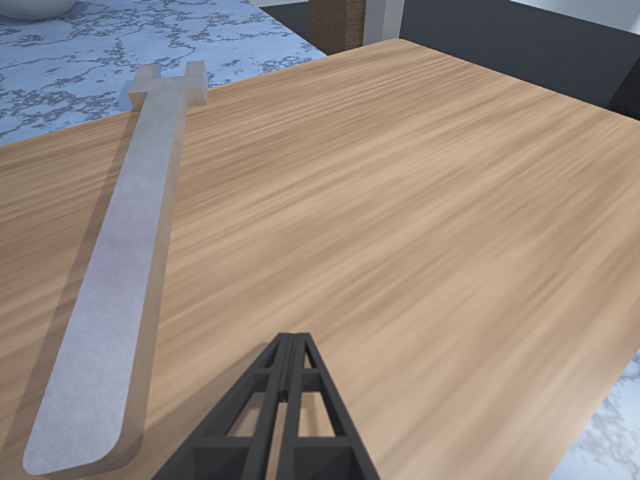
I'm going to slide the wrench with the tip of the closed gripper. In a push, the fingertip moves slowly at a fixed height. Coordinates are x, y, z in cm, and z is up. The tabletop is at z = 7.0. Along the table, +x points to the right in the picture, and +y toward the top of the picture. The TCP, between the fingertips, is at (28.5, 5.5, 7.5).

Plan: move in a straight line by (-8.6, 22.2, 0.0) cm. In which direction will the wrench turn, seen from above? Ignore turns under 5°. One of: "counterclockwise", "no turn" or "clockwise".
no turn

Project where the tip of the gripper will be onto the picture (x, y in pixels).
(205, 85)
